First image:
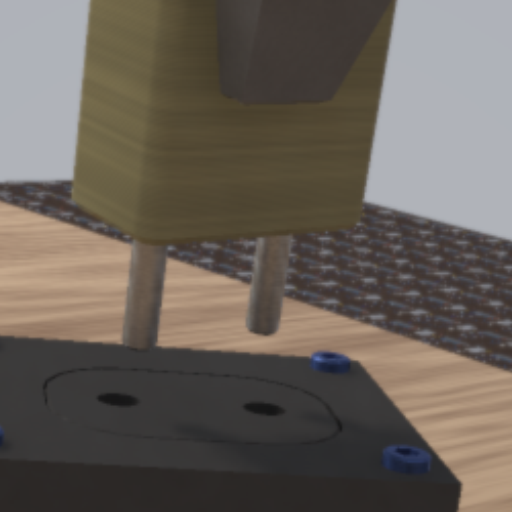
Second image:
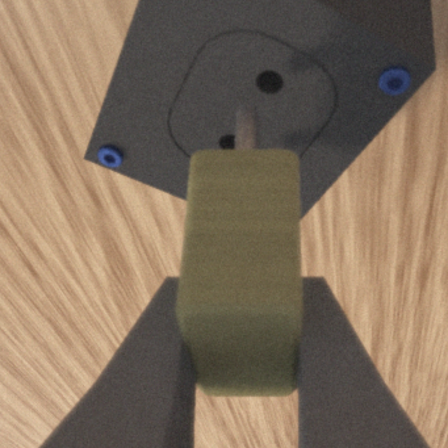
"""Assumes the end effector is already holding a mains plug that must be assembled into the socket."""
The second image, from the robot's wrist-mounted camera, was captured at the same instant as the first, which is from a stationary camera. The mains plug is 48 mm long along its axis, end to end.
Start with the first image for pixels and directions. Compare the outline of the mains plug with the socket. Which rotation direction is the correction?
Clockwise
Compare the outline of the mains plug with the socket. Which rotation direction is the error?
Counterclockwise
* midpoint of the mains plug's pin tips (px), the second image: (250, 147)
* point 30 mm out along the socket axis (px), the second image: (229, 223)
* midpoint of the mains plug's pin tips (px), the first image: (201, 338)
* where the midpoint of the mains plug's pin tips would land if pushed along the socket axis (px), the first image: (194, 407)
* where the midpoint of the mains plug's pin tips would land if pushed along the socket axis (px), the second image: (255, 117)
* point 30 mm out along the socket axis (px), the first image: (217, 172)
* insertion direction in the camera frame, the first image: [-0.11, 0.95, 0.29]
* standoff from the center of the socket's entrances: 0.0092 m
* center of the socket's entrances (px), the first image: (192, 404)
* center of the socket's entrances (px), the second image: (249, 115)
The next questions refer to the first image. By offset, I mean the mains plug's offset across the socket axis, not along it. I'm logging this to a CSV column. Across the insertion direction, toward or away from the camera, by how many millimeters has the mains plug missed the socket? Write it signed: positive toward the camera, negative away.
1.4
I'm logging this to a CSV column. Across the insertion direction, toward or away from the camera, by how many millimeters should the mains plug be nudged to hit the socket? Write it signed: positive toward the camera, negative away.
-1.4
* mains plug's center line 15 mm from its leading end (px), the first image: (216, 224)
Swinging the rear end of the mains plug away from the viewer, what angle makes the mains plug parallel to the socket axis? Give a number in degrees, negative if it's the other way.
6
